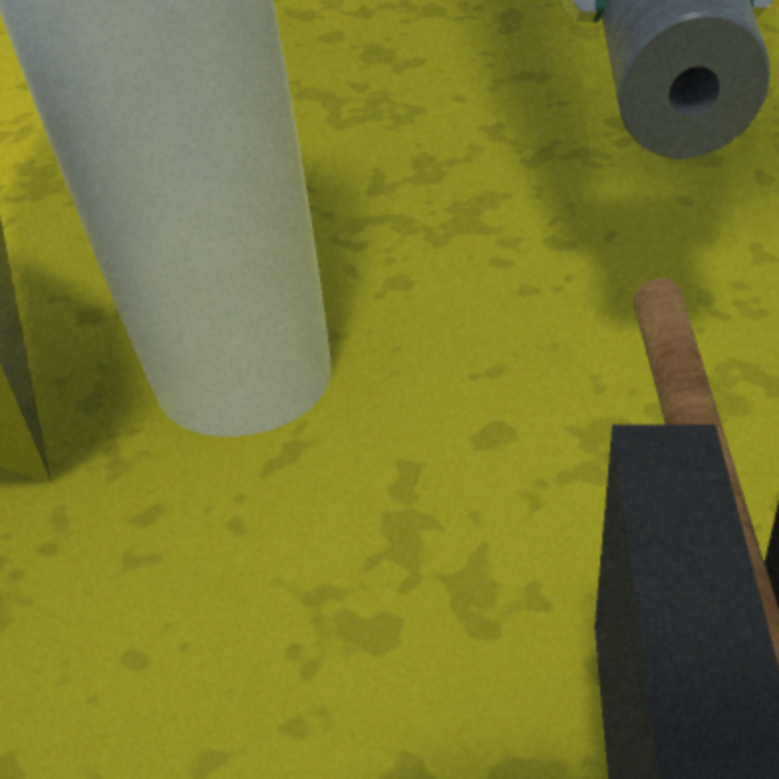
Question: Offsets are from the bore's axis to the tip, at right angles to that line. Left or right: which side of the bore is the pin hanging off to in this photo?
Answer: left

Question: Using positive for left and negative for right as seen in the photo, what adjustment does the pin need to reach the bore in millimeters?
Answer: -8.3 mm

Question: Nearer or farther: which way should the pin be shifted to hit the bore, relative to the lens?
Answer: Nearer

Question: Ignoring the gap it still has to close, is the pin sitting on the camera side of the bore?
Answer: No

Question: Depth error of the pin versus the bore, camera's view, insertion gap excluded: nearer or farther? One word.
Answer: farther

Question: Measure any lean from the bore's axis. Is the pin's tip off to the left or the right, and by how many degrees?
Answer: The left, 3°

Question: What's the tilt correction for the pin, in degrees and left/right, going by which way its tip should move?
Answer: 3° right
